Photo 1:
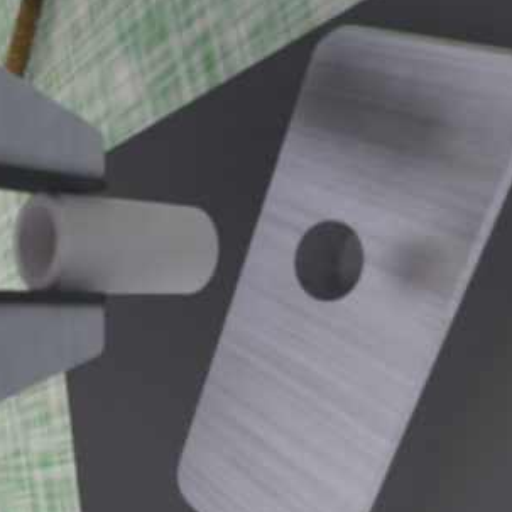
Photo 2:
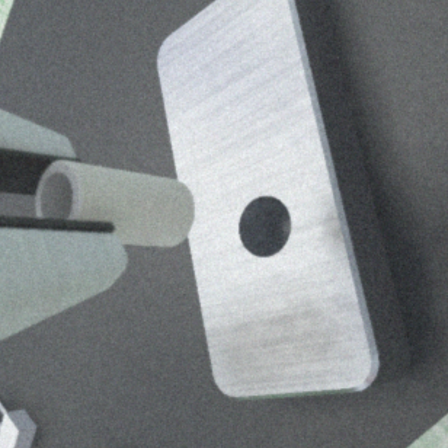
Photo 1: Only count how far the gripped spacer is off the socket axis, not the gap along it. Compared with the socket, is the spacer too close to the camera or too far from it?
Too far
